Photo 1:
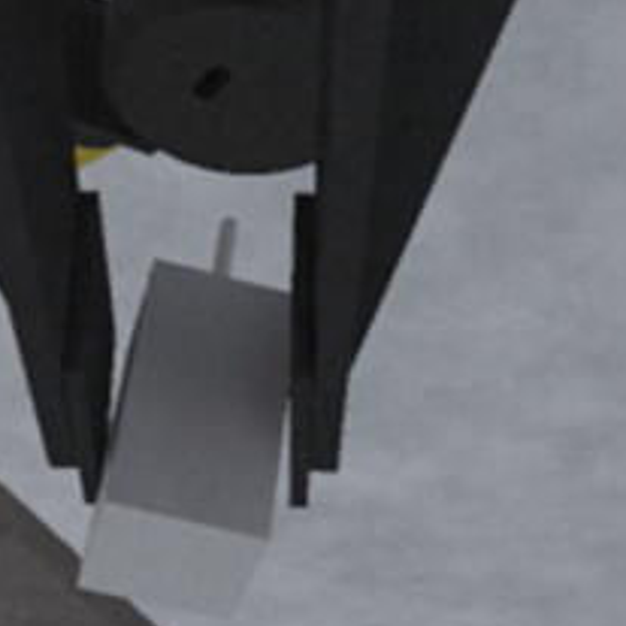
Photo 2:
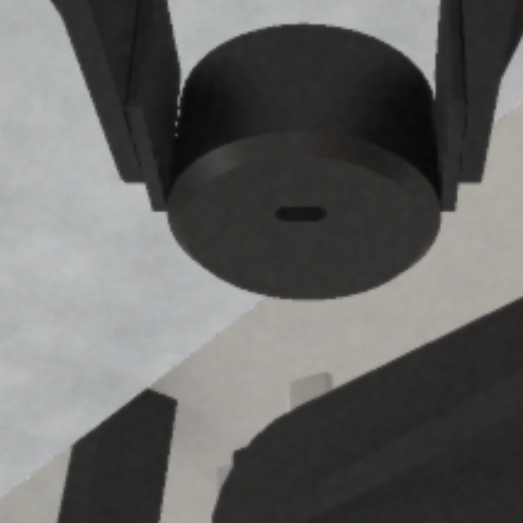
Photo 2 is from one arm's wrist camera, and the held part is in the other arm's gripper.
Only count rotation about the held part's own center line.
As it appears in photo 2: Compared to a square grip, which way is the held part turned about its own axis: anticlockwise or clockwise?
clockwise

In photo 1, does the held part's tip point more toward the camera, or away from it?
away

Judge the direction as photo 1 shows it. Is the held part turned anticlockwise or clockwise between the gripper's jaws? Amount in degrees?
clockwise, 14°

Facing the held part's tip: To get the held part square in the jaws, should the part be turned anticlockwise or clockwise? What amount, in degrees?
clockwise, 14°

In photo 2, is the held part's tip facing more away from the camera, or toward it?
away

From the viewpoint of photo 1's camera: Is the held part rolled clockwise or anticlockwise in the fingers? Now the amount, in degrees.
clockwise, 14°
